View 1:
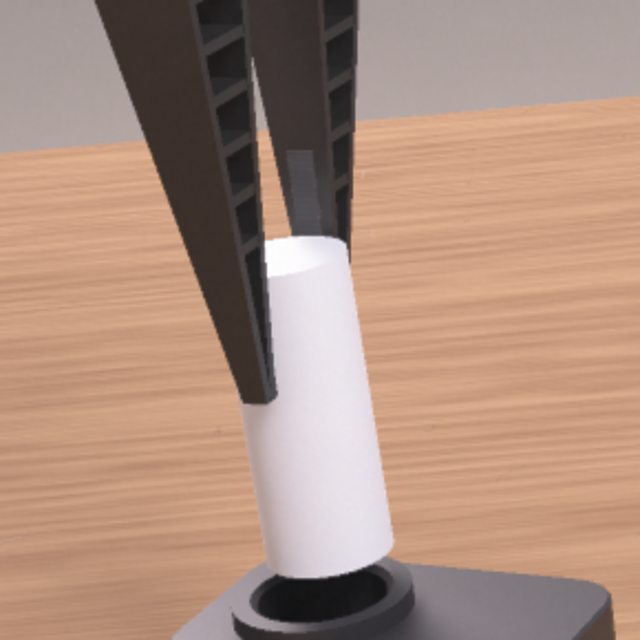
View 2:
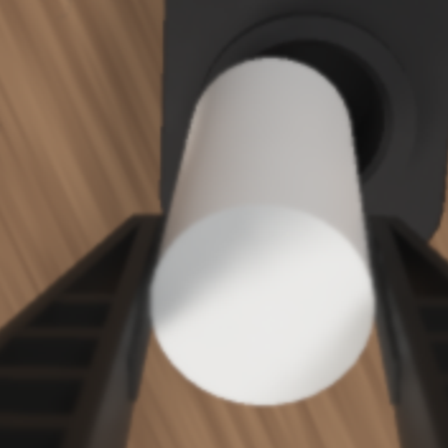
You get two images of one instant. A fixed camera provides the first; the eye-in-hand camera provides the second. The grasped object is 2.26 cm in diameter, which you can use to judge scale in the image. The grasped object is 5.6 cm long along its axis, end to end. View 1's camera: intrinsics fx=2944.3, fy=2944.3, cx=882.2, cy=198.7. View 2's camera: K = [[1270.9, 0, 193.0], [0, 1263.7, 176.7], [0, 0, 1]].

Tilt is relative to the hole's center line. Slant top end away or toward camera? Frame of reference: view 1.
toward

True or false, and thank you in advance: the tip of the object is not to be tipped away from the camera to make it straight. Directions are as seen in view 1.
False

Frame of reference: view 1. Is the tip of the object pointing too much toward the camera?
Yes

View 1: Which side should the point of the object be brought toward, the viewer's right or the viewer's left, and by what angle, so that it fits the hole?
The viewer's left, 2°

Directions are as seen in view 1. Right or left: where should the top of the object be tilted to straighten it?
right

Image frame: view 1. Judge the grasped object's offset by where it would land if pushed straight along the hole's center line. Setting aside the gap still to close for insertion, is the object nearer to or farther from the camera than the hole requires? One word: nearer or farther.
farther

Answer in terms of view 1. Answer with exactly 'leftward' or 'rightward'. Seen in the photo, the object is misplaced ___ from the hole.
rightward
